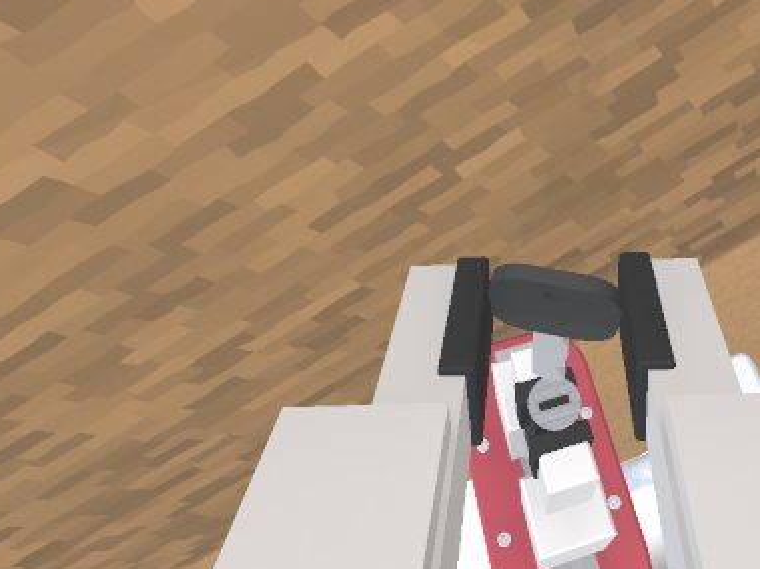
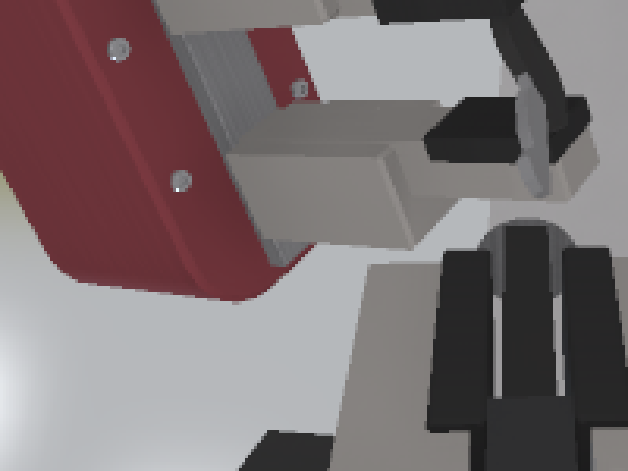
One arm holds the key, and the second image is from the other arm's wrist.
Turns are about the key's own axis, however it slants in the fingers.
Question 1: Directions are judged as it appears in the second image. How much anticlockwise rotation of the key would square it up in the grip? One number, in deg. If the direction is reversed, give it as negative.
-12
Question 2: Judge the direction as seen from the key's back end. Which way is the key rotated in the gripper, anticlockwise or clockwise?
Clockwise
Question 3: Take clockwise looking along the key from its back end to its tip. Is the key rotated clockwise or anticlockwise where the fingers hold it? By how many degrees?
12 deg clockwise
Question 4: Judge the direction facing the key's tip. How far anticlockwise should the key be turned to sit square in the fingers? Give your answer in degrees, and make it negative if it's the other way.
-12
